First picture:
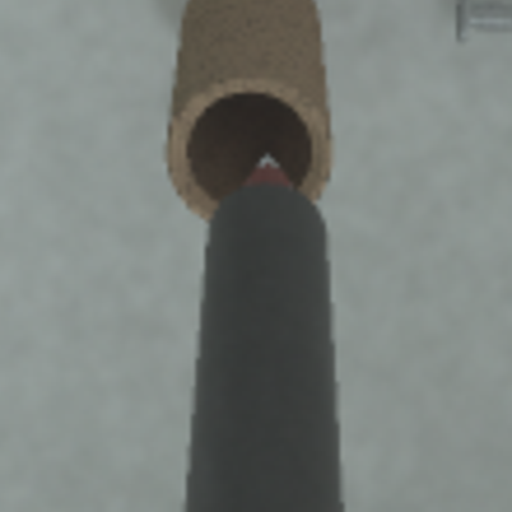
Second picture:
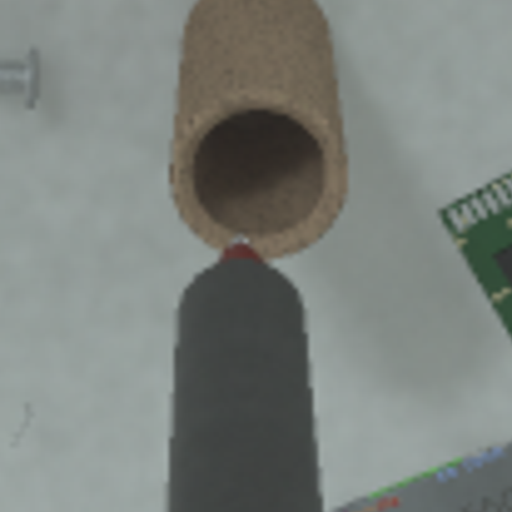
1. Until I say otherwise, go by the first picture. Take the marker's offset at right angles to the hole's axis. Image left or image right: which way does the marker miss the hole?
Image right
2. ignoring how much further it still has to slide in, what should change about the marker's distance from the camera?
make it farther
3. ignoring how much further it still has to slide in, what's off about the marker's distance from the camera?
it's too close
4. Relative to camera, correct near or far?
Far
